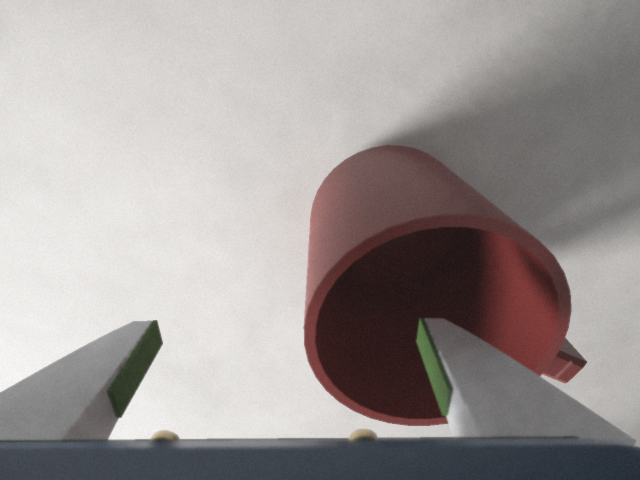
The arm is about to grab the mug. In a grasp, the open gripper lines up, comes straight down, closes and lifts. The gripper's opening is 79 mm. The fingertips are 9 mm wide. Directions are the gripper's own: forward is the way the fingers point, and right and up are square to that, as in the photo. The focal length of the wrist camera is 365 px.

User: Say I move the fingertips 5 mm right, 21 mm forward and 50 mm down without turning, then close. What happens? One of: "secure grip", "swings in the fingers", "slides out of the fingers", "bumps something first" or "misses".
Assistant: misses

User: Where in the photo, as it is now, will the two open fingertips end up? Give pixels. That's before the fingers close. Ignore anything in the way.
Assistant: (215, 393) and (404, 391)

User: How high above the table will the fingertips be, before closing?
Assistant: 69 mm
